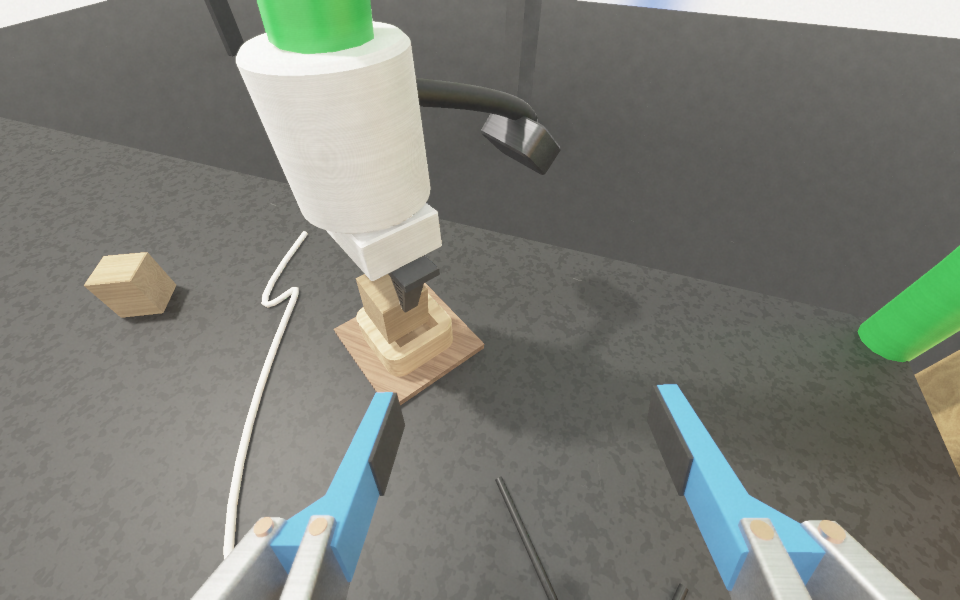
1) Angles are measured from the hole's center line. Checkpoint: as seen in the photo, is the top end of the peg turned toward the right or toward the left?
right

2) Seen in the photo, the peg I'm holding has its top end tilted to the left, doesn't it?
No

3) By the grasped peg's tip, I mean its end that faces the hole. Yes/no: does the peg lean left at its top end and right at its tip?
no

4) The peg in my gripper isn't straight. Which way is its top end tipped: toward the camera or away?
Toward the camera.

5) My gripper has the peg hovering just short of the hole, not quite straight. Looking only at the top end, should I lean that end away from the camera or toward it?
Away from the camera.

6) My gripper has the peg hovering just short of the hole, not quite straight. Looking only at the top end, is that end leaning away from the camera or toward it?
Toward the camera.

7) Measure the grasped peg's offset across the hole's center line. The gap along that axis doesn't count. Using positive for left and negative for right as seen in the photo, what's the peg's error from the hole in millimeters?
+8 mm

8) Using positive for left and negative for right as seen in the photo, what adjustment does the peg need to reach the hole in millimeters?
-8 mm

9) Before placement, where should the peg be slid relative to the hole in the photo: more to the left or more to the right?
It should be slid more to the right.
